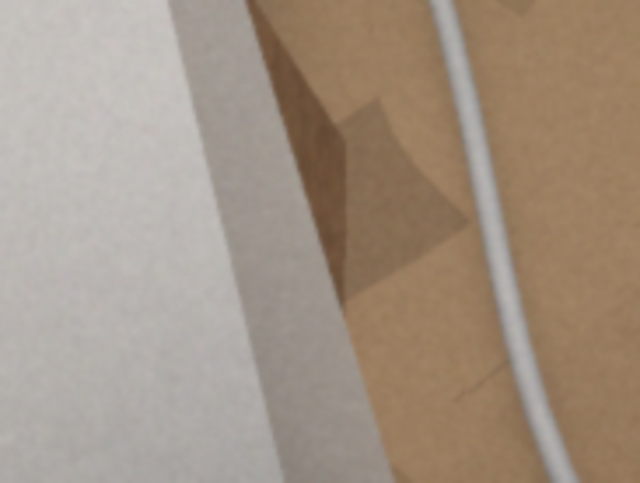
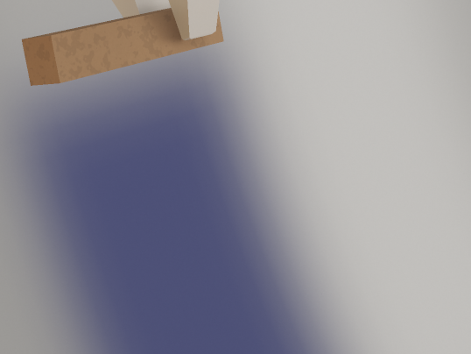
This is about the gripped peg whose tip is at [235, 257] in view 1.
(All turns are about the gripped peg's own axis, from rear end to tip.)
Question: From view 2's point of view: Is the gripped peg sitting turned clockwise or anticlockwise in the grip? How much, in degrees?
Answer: clockwise, 5 degrees
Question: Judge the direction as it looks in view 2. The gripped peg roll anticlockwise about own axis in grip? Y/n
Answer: no
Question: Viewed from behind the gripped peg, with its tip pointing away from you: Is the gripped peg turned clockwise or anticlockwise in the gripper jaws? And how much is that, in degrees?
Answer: anticlockwise, 5 degrees
